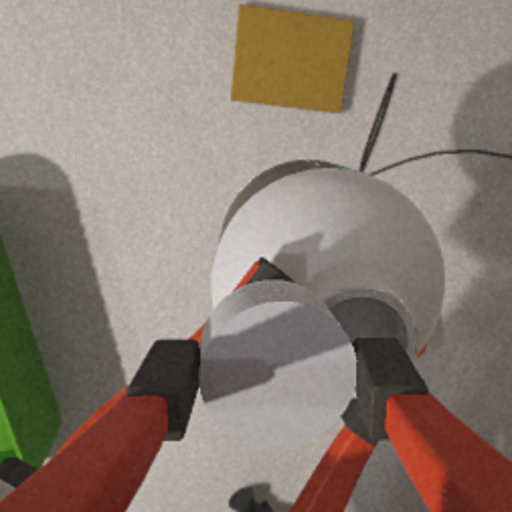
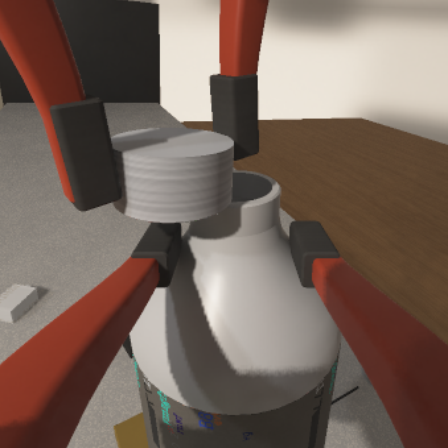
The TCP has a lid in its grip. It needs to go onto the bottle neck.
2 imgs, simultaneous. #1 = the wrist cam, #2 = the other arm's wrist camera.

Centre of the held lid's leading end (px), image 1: [270, 346]
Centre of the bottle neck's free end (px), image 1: [359, 344]
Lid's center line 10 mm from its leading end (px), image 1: [276, 366]
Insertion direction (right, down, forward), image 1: [-0.04, -0.27, 0.96]
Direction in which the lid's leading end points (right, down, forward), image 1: [-0.10, -0.26, 0.96]
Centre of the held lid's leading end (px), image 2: [173, 197]
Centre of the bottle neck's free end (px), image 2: [235, 185]
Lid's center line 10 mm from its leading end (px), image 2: [173, 159]
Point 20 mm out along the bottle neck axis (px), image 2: [234, 115]
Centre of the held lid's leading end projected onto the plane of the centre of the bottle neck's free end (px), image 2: [174, 203]
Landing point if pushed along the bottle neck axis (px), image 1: [269, 343]
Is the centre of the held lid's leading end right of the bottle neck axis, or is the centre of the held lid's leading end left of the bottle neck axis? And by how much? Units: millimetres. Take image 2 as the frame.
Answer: Left, 16.5 mm
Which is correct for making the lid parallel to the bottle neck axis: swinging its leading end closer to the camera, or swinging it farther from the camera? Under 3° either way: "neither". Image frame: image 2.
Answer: neither
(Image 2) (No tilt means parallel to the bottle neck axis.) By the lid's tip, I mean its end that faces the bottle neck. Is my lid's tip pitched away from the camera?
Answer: No.
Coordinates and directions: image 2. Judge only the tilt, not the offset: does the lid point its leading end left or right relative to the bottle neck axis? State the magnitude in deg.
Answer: Left, 3°
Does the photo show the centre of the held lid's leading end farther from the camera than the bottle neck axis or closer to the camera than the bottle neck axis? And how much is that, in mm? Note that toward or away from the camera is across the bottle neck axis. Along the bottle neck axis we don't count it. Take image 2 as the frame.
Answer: Closer, 9.9 mm
